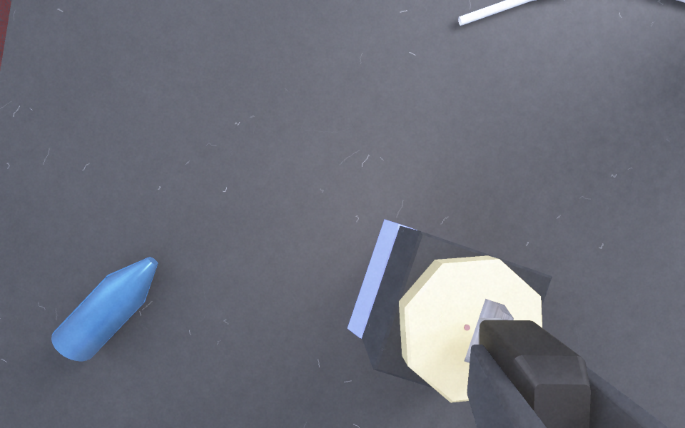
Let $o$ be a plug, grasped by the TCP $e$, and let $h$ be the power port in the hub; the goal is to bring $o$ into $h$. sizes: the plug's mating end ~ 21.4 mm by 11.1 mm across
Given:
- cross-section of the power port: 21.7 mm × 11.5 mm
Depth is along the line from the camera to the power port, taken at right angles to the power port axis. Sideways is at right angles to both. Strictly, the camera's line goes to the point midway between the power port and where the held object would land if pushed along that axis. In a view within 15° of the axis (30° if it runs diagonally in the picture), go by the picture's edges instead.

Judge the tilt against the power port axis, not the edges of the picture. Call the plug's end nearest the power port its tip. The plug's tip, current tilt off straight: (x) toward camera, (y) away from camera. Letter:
y
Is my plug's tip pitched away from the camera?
Yes.
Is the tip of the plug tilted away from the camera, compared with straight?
Yes
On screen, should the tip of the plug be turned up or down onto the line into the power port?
down
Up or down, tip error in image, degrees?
Up 5°
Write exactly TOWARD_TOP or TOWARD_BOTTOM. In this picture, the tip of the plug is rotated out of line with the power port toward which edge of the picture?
TOWARD_TOP
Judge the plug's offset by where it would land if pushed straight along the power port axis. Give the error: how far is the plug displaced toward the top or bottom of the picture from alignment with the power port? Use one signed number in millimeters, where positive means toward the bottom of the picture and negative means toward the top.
+3.1 mm
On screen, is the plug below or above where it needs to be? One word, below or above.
below
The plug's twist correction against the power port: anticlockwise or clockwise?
The twist correction is clockwise.
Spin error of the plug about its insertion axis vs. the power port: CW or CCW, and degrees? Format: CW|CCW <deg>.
CCW 19
